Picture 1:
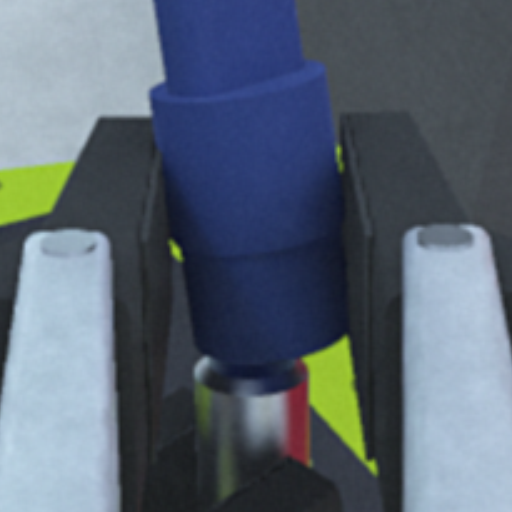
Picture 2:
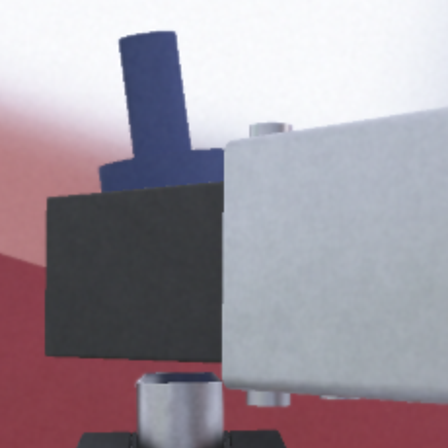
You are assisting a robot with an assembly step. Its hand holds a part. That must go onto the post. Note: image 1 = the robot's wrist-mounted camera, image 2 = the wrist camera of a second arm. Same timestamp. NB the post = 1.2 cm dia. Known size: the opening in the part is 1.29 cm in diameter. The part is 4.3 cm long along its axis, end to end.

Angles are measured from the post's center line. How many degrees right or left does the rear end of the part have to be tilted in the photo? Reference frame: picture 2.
6° right.

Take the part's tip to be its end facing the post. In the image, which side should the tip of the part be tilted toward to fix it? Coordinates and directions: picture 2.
Left

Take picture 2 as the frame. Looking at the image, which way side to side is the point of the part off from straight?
Right

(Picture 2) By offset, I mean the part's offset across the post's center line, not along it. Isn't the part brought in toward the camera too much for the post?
No

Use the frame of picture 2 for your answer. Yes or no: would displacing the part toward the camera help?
Yes

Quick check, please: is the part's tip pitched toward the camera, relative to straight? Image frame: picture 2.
No

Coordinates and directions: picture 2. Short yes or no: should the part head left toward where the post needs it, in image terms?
Yes
